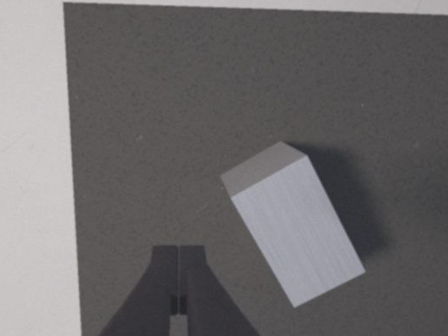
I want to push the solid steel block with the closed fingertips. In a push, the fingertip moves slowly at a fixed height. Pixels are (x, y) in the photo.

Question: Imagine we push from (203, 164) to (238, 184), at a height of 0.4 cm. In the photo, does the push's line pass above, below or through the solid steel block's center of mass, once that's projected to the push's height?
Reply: Through it

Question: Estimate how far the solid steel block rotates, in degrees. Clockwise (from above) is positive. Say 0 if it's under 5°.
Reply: 0
